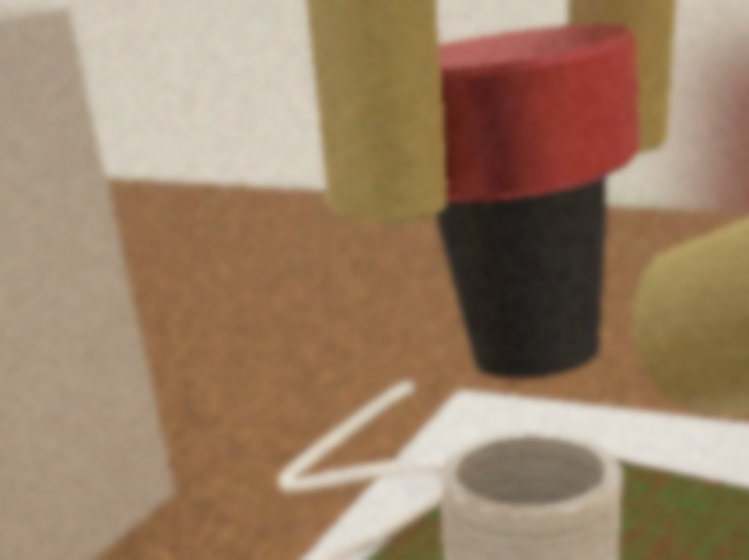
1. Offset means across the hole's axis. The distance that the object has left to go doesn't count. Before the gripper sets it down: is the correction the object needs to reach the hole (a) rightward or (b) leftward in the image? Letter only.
b
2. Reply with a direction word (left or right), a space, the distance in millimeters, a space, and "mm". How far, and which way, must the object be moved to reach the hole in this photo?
left 1.0 mm
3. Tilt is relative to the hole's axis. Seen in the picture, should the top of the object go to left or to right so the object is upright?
right
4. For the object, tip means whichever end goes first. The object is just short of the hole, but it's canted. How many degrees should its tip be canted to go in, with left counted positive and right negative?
+6°
